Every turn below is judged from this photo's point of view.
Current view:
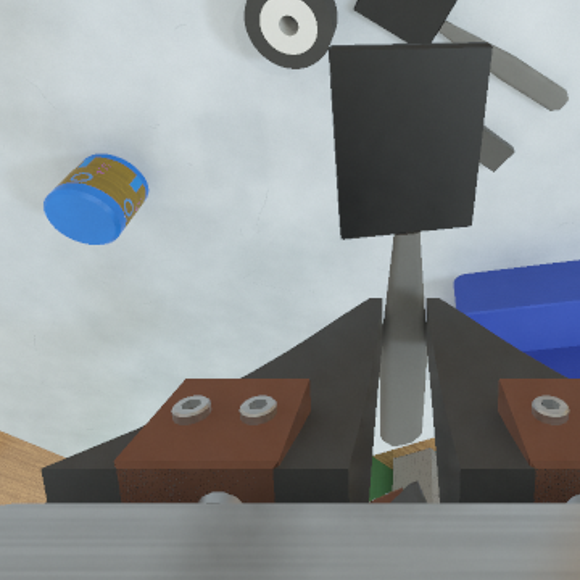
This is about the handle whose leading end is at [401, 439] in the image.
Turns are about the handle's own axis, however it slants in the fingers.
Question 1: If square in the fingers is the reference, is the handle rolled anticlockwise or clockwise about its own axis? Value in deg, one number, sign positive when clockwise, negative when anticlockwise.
-13
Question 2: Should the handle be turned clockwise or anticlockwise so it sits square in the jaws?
clockwise
